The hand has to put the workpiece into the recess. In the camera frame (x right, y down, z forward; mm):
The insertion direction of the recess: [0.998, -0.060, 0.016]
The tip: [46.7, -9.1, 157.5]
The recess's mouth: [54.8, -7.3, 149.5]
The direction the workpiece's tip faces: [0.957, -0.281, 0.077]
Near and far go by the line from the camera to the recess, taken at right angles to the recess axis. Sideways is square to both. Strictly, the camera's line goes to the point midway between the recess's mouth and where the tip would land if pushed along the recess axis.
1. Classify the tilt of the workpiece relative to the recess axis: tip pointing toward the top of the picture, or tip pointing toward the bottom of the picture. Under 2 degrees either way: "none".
Up
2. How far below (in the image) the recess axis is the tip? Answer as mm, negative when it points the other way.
-2
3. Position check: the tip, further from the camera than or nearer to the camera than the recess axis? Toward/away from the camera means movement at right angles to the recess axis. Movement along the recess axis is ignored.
Further
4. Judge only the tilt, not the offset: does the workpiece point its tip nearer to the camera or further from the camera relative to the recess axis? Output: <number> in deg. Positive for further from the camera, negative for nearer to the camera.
4.1
